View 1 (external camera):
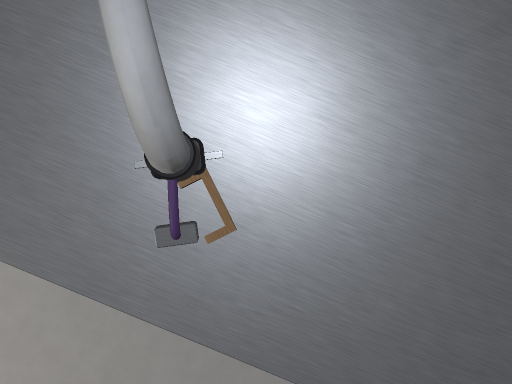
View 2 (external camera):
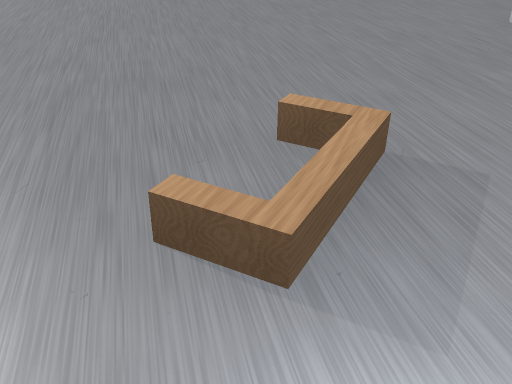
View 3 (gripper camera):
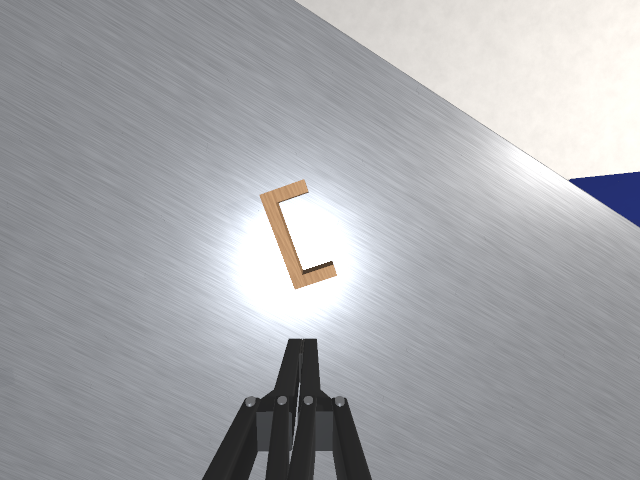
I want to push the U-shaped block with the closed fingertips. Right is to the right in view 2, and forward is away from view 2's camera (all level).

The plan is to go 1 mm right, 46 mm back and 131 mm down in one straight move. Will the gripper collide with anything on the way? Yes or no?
No
